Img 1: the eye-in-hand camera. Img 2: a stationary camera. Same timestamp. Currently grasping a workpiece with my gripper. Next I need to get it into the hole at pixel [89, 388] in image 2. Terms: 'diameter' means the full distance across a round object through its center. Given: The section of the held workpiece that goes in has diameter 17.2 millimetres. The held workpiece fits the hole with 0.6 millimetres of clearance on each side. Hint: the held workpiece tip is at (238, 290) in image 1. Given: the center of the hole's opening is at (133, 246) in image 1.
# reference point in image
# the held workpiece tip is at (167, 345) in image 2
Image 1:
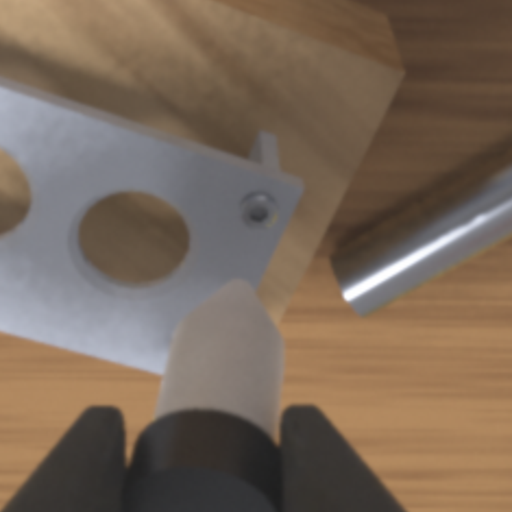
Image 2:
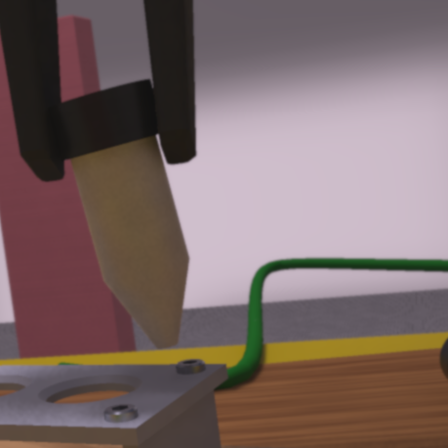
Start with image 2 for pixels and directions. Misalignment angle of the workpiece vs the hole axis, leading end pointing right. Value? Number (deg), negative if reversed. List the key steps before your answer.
Leading end at (167, 345)
50 mm back along its center line: (99, 96)
If it were straight, that would be at (132, 89)
The difference has a component of 34.1 px left
At about 5.24 px/mm, that's 34.1 / 5.24 = 6.5 mm
Its tail end leans asin(6.5 / 50) = 7° that way, so its leading end points right
So: 7

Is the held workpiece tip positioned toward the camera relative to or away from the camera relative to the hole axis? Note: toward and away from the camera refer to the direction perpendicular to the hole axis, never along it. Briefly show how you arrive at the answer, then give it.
Image 2: leading end at (167, 345), hole at (89, 388)
Image 1: leading end at (238, 290), hole at (133, 246)
Let g be the gap along the axis, d the offset away from image 2's camera, and s the offset to the right in image 2
s ≈ 16.3 mm
In image 2 it looks 6.2 mm out along the axis: 0.97 g + 0.24 d - 0.01 s = 6.2
In image 1 it looks 5.1 mm out along the axis: 0.55 g - 0.81 d - 0.21 s = 5.1
Solving: g = 7.8 mm, d = -5.2 mm
So: Toward

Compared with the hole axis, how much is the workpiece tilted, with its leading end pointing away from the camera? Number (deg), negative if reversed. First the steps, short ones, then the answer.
If it were straight, the workpiece would be seen about 78° from end-on
It's seen about 79° from end-on
Its tail end leans 79 - 78 = 1° away from the camera, so its leading end points toward the camera
So: -1
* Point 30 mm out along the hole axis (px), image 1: (124, 364)
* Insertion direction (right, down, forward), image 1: [-0.02, -0.72, 0.69]
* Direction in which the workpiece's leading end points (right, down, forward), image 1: [0.11, -0.72, 0.69]
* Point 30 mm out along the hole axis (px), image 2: (69, 241)
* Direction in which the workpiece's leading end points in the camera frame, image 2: [0.27, 0.96, 0.05]
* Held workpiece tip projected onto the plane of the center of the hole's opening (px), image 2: (172, 384)
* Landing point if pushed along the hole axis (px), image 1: (237, 262)

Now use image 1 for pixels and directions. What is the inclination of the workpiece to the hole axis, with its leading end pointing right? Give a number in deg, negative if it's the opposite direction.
8

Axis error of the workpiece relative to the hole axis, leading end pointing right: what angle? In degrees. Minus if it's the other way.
8
